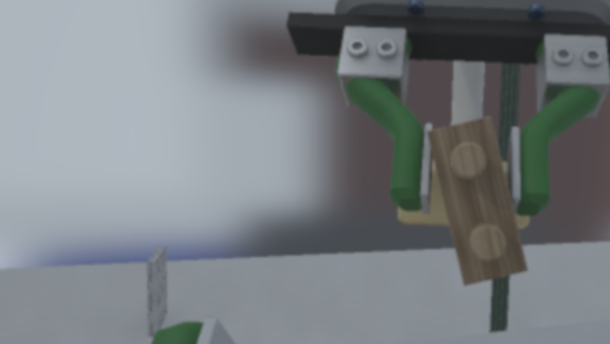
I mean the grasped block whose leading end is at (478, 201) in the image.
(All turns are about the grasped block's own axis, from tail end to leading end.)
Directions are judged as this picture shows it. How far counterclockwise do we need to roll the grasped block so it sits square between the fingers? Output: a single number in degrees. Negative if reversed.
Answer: -15.9
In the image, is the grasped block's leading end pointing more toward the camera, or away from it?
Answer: toward
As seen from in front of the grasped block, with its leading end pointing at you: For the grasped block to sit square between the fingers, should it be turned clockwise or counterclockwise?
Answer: clockwise
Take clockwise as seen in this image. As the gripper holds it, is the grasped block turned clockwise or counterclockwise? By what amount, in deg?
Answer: counterclockwise, 15.9°
